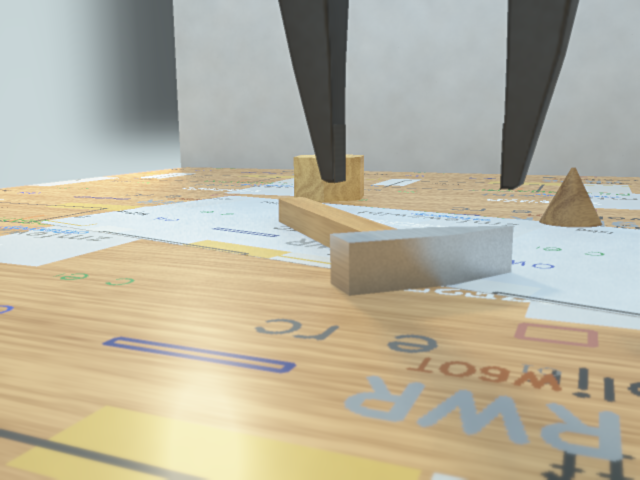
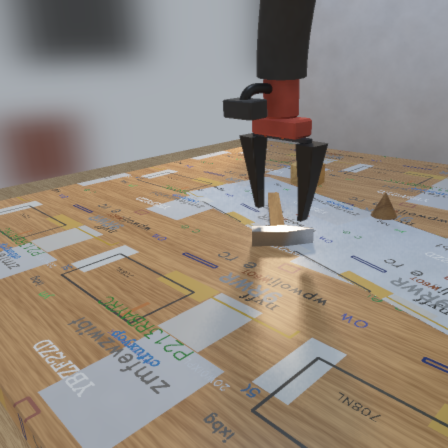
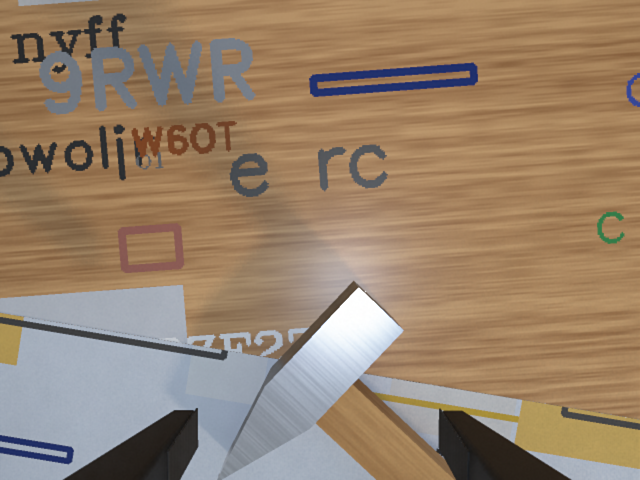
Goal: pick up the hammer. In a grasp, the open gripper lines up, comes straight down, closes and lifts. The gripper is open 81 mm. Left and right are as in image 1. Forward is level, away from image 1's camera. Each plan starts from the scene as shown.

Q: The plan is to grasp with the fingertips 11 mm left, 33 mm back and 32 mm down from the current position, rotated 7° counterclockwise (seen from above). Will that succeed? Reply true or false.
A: false

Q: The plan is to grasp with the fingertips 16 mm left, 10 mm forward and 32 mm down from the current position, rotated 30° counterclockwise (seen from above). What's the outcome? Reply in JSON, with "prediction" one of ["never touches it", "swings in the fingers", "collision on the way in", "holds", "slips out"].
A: {"prediction": "collision on the way in"}

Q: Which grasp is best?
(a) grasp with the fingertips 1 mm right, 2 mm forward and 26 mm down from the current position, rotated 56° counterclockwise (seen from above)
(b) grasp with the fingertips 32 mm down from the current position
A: (b)

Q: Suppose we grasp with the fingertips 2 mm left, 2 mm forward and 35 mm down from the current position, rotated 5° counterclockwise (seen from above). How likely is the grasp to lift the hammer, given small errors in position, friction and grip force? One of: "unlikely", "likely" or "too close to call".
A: too close to call
